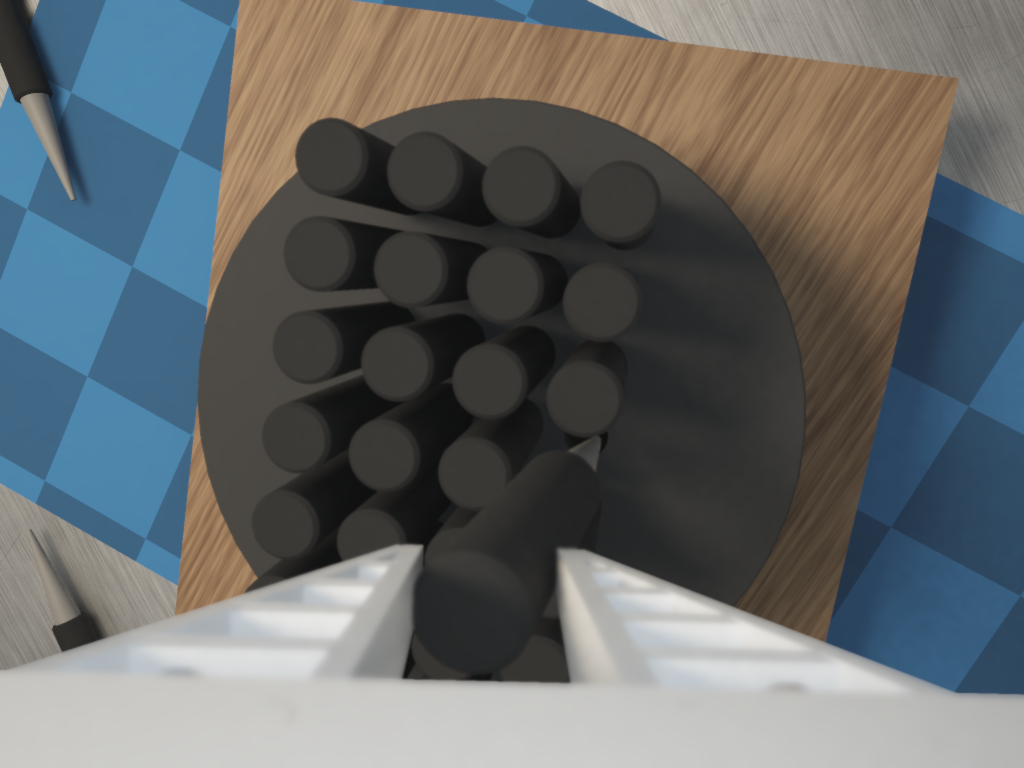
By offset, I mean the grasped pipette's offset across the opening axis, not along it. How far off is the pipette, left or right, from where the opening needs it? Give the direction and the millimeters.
4.0 mm right
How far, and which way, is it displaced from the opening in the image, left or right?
4.0 mm right
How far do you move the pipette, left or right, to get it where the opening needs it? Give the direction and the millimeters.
4.0 mm left
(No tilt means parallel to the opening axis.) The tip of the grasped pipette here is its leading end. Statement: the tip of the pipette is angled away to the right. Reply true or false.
true
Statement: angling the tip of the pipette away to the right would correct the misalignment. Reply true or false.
false
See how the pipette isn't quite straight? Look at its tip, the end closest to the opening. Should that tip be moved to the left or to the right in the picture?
Left
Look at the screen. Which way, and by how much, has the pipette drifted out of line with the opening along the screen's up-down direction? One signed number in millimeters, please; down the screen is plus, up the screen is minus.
-3.9 mm
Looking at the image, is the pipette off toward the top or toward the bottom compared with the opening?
It's off toward the top of the image.
